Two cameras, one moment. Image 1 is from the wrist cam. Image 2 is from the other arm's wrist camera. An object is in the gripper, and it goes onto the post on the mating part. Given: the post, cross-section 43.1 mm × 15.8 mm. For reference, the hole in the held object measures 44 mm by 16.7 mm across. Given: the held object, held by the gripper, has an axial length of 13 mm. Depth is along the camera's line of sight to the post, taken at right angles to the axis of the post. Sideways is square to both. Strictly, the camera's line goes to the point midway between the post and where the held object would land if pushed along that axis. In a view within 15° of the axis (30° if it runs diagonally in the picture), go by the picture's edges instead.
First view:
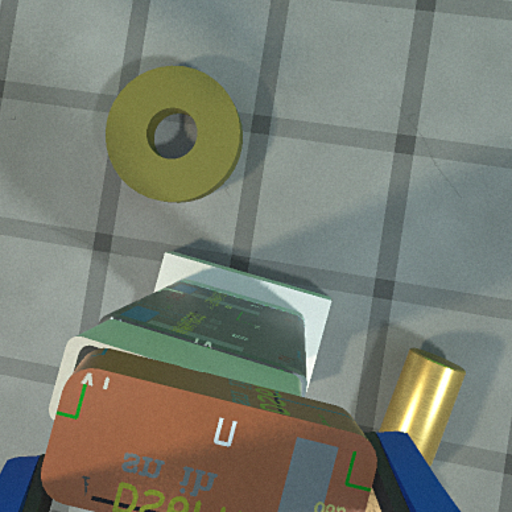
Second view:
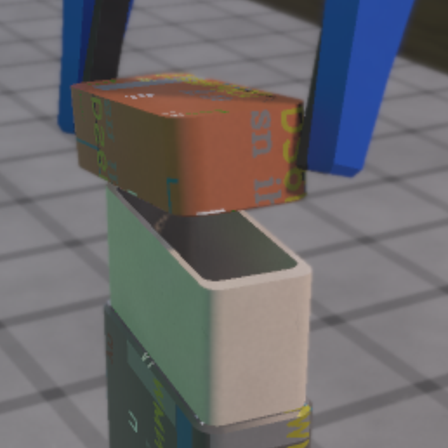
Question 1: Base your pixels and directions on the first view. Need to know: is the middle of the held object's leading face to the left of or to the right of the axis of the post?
right
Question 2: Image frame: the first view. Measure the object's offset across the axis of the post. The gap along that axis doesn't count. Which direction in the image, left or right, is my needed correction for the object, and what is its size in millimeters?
Left, 7.3 mm
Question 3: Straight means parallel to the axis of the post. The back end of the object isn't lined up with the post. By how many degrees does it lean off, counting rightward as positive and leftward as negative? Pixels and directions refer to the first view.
+9°
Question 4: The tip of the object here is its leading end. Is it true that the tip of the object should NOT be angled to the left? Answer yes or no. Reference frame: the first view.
yes
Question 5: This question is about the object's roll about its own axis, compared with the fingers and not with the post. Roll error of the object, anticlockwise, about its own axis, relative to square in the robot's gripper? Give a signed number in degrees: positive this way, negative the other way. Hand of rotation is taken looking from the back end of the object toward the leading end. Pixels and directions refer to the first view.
-18
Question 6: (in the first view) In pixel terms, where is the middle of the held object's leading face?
[209, 435]
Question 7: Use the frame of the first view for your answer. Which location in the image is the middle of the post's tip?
[172, 412]
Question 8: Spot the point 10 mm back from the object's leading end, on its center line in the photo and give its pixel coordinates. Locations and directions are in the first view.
[210, 460]
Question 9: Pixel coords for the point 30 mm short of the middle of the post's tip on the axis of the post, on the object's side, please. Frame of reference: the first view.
[124, 483]
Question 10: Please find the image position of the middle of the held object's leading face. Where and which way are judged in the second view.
[183, 180]
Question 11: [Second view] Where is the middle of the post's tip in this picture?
[200, 223]
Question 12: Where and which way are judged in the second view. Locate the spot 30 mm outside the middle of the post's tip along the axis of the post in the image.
[201, 12]
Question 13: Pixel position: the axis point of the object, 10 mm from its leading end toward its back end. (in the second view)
[178, 111]
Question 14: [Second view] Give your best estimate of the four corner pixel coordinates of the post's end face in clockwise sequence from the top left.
[101, 181], [195, 169], [318, 273], [207, 292]
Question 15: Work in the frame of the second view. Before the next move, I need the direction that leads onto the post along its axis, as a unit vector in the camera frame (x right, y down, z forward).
[-0.02, 0.88, 0.47]
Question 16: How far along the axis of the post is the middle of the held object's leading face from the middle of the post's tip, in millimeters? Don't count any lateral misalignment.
4.0 mm
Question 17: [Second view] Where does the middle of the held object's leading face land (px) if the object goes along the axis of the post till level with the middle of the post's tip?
[183, 205]
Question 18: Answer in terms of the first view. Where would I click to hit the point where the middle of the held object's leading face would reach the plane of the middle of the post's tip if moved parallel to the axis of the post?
[212, 427]
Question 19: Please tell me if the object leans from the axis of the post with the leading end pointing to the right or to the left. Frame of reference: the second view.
right
